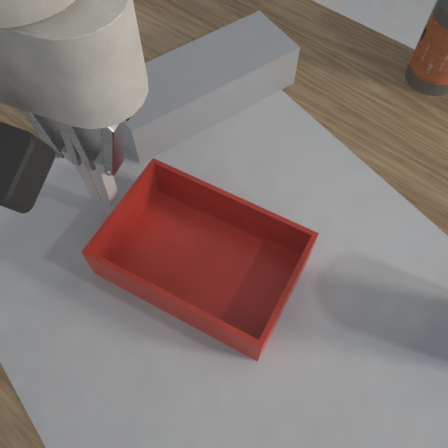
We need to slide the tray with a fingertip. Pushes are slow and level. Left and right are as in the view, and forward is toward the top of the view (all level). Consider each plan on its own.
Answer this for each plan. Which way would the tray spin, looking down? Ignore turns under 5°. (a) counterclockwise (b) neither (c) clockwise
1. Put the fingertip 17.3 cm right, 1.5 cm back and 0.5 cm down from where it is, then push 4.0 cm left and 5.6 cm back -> c
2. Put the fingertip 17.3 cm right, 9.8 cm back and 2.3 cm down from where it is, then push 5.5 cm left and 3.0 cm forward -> b
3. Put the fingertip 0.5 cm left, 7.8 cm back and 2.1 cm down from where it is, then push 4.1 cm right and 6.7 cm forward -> c
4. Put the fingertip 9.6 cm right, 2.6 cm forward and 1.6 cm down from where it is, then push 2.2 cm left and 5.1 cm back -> a
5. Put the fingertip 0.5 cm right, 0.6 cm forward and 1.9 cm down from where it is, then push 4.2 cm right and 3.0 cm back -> b
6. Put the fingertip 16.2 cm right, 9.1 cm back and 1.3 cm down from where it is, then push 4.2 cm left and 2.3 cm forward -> b
